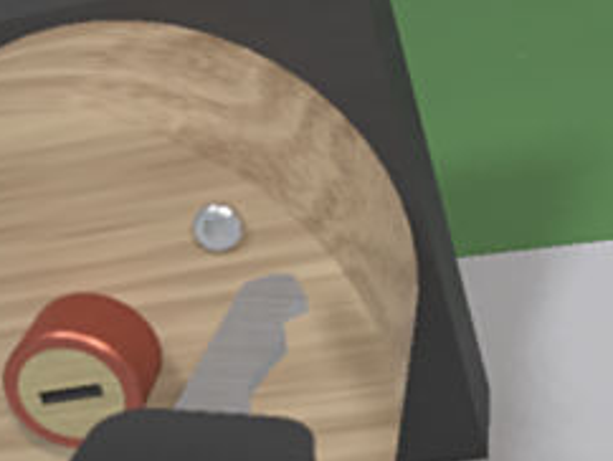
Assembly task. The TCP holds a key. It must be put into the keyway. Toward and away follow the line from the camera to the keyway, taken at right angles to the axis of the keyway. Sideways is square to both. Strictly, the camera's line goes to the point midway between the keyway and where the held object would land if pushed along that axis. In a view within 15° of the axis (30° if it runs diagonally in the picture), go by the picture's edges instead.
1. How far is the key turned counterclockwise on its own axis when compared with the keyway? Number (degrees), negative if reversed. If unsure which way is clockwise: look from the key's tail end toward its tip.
-13
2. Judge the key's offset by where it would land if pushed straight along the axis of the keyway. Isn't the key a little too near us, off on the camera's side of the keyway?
Yes
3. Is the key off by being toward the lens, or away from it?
Toward the lens, 32 mm.
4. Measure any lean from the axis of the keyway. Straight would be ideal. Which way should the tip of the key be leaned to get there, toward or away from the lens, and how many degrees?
Toward the lens, 4°
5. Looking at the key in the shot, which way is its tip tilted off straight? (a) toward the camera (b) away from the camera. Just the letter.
b
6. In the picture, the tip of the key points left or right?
right
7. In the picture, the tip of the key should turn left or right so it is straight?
left
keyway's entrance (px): (71, 394)
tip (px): (284, 280)
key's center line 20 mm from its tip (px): (243, 363)
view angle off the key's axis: 30°
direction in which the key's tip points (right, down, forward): [0.13, -0.32, 0.94]
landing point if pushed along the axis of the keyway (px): (285, 275)
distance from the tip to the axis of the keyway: 37 mm
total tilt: 5°
